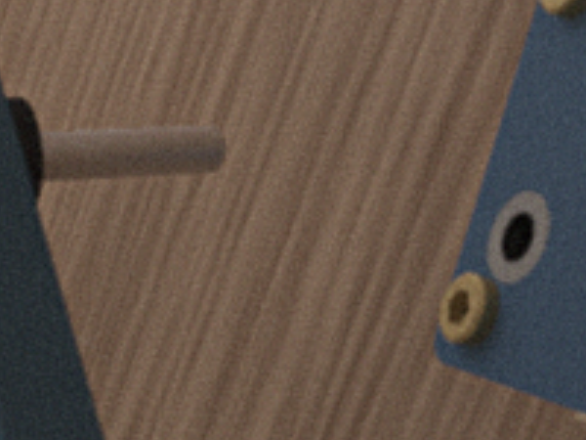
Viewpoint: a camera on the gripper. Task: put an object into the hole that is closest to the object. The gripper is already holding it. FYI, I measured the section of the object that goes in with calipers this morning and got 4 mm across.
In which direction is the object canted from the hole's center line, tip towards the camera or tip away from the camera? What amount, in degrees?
away, 6°
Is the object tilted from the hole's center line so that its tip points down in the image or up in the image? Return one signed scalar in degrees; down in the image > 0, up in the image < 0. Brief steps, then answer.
Tip at [218, 148]
10 mm back along its center line: [109, 154]
If it were straight, that would be at [111, 117]
The difference has a component of 35.2 px down in the image
At about 12.27 px/mm, that's 35.2 / 12.27 = 2.9 mm
Its tail end leans asin(2.9 / 10) = 17° that way, so its tip points up in the image
Answer: -17
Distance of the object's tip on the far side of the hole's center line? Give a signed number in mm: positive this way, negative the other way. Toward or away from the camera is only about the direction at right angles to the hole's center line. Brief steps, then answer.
Tip at [218, 148], hole at [518, 237]
Gap along the axis ≈ 30.6 mm
Pushed straight in, it lands at [523, 237]
Its miss has a component of 4.9 px towards the camera
Scale that way ≈ 6.59 px/mm
Offset = 4.9 / 6.59 = 0.7 mm
Answer: -0.7
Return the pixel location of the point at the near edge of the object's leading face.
[226, 150]
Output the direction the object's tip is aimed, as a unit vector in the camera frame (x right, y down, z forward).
[0.95, -0.08, 0.31]
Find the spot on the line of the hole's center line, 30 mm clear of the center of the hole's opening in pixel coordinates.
[221, 151]
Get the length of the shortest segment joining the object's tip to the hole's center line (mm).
0.8 mm
